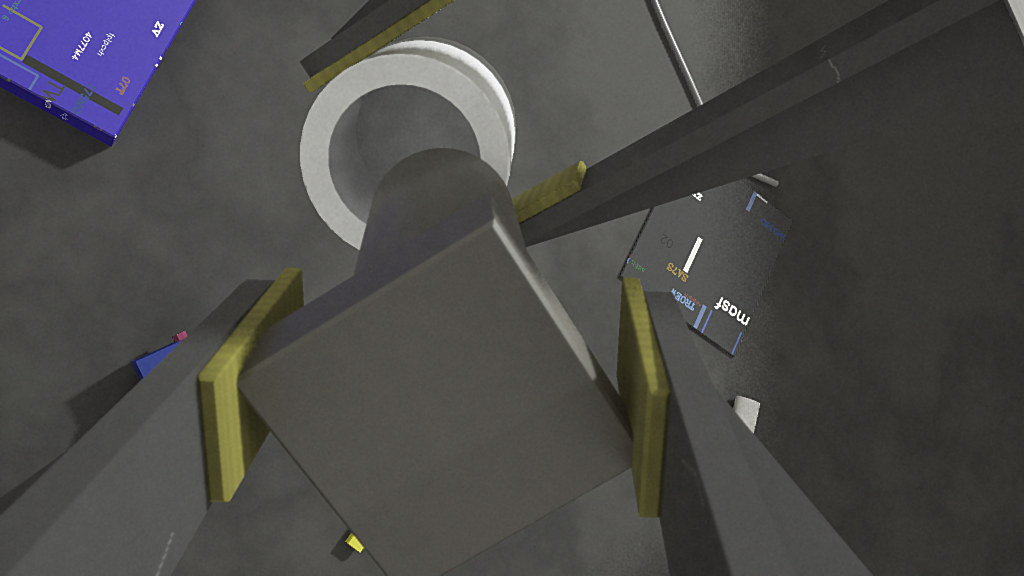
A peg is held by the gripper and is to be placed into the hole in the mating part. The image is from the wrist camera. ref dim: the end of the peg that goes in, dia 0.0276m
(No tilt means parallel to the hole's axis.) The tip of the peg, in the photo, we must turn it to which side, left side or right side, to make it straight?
right

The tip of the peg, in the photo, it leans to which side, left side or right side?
left

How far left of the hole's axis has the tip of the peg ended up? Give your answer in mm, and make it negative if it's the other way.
-7.3

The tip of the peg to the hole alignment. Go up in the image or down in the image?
Up

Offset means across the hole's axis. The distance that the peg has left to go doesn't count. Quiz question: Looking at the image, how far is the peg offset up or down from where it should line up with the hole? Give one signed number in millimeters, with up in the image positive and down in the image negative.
-10.7 mm

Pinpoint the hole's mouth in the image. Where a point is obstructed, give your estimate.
(404, 162)

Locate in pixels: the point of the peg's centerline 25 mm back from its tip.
(443, 257)

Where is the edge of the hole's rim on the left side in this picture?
(328, 161)

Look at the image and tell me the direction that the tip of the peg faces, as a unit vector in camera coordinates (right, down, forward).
[-0.07, -0.32, 0.94]

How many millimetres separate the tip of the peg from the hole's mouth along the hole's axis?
Hard to tell when looking along the axis: probably 0 to 16 mm. A side view would settle it.

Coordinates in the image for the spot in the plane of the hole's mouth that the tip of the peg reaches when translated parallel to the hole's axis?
(443, 217)

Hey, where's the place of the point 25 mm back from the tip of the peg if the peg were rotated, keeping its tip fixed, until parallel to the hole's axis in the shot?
(428, 257)
